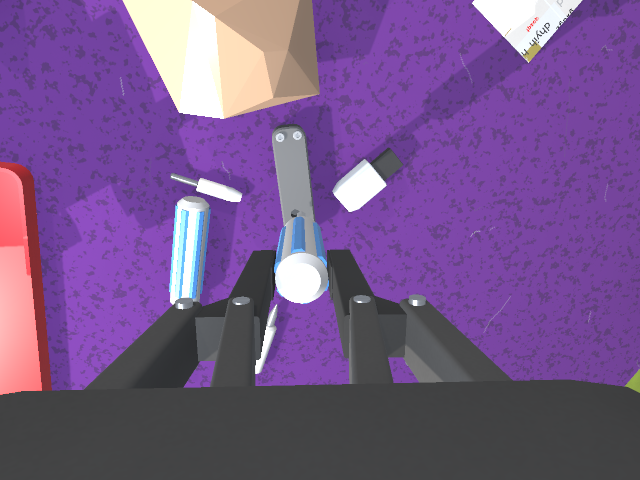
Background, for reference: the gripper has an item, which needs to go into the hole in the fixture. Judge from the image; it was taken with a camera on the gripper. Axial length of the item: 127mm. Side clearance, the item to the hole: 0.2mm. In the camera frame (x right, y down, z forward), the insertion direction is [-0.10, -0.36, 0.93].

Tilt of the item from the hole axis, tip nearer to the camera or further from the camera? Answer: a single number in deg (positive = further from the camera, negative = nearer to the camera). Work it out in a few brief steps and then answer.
If it were straight, the item would be seen about 18° from end-on
It's seen about 11° from end-on
Its tail end leans 18 - 11 = 7° nearer to the camera, so its tip points further from the camera
Final answer: 7

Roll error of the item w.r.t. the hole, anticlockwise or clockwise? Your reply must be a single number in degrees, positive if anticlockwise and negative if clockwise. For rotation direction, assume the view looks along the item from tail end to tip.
-6

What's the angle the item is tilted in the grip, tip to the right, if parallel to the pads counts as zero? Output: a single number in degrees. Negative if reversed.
0

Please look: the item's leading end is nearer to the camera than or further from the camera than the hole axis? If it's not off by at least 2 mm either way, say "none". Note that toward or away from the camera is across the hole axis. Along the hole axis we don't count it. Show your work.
Tip at (301, 215), hole at (295, 213)
Gap along the axis ≈ 6.9 mm
Pushed straight in, it lands at (300, 212)
Its miss has a component of 0.6 px nearer to the camera
Scale that way ≈ 1.44 px/mm
Offset = 0.6 / 1.44 = 0.4 mm
Final answer: none
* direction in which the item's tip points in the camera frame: [-0.04, -0.24, 0.97]
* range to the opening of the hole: 29.3 cm
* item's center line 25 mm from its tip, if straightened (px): (303, 228)
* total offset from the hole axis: 3.6 mm
